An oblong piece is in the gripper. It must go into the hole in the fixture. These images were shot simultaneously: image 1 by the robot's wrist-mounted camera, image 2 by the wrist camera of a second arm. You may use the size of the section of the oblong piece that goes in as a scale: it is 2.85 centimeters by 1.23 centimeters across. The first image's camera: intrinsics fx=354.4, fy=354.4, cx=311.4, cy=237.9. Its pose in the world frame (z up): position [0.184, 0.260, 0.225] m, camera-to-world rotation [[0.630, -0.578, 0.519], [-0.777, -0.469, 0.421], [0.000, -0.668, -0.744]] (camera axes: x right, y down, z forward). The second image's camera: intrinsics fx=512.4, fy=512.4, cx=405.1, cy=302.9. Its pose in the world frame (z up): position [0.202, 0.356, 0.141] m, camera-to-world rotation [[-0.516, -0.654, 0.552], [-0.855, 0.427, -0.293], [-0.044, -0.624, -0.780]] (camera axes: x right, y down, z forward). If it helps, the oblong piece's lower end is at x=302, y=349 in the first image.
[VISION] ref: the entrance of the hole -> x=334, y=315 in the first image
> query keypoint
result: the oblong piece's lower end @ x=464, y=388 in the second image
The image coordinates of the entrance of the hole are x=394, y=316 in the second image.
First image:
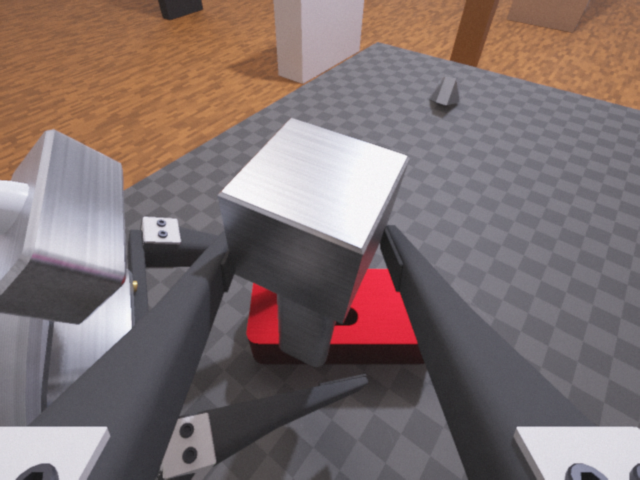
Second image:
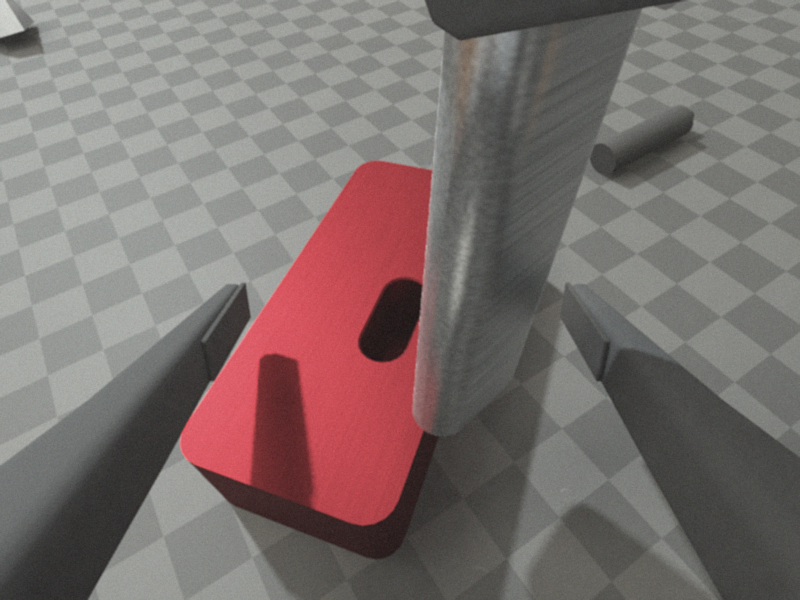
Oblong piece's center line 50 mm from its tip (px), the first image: x=307, y=306
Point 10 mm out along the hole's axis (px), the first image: x=335, y=307
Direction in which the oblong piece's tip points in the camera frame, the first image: [-0.06, 0.62, 0.78]
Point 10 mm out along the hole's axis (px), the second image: x=392, y=293
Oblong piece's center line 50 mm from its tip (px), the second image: x=503, y=216
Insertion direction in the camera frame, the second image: [0.04, 0.62, 0.78]
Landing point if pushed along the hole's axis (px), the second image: x=463, y=403
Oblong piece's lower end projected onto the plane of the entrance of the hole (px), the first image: x=302, y=354

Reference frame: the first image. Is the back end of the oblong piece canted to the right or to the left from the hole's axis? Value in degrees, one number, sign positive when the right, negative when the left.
3.6

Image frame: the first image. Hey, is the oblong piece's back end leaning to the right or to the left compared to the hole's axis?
Right

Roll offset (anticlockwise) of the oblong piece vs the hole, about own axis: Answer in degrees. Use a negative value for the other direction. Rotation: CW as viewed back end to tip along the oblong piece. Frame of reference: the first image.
-25.5

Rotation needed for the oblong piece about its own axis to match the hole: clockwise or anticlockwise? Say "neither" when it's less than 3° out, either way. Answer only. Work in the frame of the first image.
Anticlockwise

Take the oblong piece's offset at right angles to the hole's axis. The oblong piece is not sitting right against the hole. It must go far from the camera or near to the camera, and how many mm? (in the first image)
Far from the camera, by 25 mm.

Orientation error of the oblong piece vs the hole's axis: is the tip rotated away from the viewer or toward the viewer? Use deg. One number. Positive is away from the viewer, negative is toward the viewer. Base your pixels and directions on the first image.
3.2

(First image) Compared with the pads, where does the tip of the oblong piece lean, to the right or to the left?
Left

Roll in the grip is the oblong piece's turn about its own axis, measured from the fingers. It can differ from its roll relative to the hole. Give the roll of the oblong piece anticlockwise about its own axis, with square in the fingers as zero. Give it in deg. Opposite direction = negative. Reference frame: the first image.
-25.6

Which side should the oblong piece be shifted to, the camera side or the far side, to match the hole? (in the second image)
The far side, 26 mm.

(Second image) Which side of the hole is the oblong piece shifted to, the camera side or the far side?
The camera side, 26 mm.
